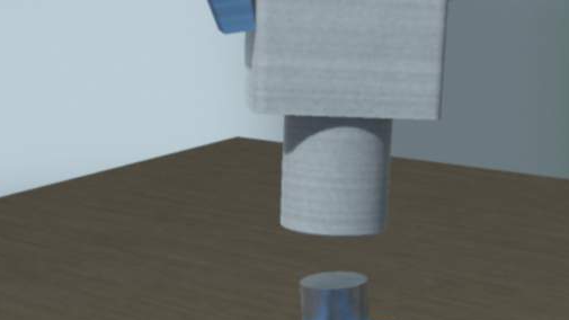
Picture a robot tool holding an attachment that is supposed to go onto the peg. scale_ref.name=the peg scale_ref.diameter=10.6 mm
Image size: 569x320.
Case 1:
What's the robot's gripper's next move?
Tilt the attachment's back end 5° to the left, pivoting on its leading end. Move the attachment 4.2 mm further from the camera. Then slide it straight on.
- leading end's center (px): (333, 226)
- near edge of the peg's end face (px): (334, 289)
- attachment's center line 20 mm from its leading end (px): (339, 91)
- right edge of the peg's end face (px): (367, 278)
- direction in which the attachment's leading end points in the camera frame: [-0.05, 0.97, 0.25]
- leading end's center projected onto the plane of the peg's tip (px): (336, 287)
